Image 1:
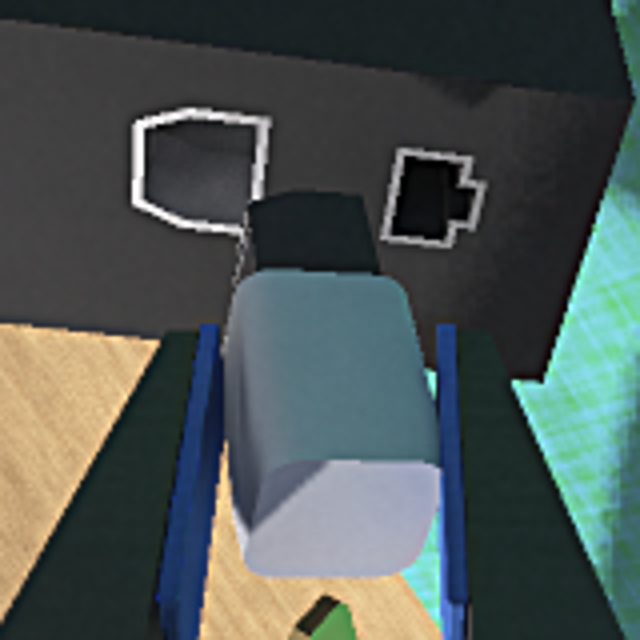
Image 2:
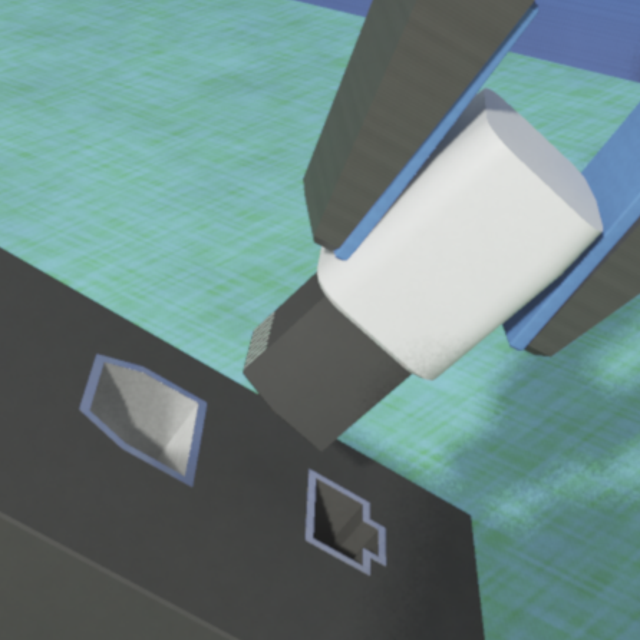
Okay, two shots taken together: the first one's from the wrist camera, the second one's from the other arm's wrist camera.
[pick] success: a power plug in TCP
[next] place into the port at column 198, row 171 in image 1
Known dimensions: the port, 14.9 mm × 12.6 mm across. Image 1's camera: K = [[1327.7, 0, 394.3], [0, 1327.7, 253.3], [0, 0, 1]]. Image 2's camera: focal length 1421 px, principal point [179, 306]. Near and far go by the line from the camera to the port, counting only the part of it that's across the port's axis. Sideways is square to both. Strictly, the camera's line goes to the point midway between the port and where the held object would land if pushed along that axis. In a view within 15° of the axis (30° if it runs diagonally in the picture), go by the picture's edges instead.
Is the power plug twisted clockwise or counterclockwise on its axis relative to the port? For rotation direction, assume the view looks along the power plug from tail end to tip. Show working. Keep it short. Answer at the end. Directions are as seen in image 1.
Across its tip, its midline runs from [239, 237] to [348, 244]
Matched to the port, that would run from [239, 240] to [349, 241]
So it's rolled about 4° clockwise
Answer: clockwise

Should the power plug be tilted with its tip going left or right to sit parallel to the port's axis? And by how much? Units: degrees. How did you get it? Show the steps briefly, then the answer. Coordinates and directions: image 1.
Tip at [294, 240]
30 mm back along its center line: [331, 450]
If it were straight, that would be at [275, 448]
The difference has a component of 55.7 px right
At about 10.86 px/mm, that's 55.7 / 10.86 = 5.1 mm
Its tail end leans asin(5.1 / 30) = 10° that way, so its tip points left
Answer: 10° right

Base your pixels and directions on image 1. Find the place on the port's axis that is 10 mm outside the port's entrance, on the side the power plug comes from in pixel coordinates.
[188, 225]

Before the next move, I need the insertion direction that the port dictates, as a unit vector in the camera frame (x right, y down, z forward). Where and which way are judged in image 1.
[0.00, -0.64, 0.77]

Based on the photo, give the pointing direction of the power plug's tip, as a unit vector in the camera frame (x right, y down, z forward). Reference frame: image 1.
[-0.17, -0.65, 0.74]

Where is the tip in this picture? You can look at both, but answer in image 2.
[285, 385]

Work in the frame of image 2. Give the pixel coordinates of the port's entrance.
[144, 412]

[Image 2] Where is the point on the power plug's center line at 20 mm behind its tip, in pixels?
[413, 272]

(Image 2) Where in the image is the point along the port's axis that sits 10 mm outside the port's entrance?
[189, 350]

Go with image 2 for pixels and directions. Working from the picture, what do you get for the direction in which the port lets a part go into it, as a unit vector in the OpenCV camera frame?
[-0.51, 0.73, 0.47]

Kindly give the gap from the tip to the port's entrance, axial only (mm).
11.6

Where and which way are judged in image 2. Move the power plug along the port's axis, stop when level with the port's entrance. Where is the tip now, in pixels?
[231, 455]

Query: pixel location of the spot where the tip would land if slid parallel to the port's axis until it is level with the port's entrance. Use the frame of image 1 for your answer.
[300, 176]
